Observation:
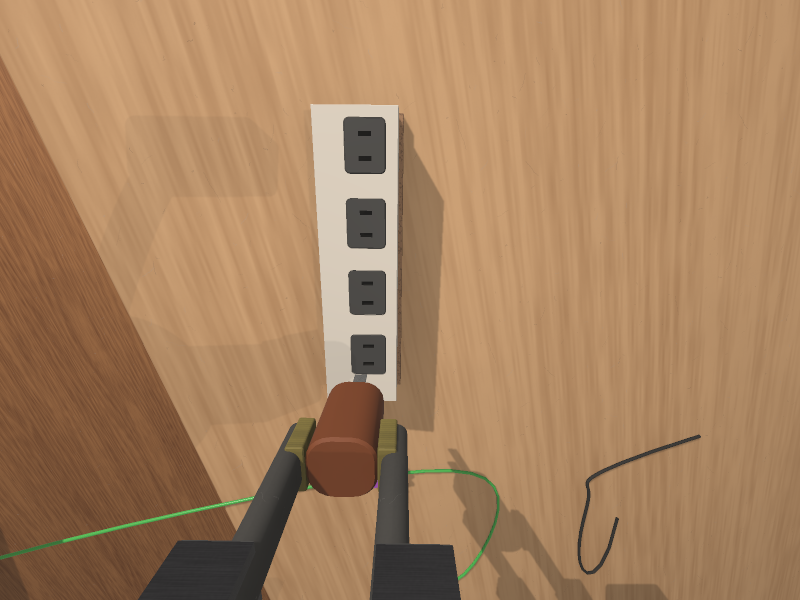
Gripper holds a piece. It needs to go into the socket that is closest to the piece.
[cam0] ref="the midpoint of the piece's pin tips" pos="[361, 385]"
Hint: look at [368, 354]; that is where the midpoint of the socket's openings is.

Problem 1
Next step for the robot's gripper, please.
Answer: It's lined up and straight, so push it straight in.

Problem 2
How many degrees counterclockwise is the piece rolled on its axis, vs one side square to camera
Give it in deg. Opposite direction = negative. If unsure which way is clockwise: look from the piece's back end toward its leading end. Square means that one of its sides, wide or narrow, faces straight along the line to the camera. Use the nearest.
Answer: 13.1

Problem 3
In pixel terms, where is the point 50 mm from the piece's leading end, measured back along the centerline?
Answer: [345, 452]

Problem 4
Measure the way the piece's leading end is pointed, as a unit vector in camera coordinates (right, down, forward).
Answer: [0.01, -0.27, 0.96]

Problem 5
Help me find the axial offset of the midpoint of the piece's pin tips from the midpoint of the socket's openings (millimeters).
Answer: 38.5 mm

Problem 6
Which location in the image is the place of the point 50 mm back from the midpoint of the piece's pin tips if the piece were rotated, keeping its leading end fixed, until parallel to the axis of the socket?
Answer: [345, 452]

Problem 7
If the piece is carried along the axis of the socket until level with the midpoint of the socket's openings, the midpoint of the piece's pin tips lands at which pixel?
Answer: [368, 355]
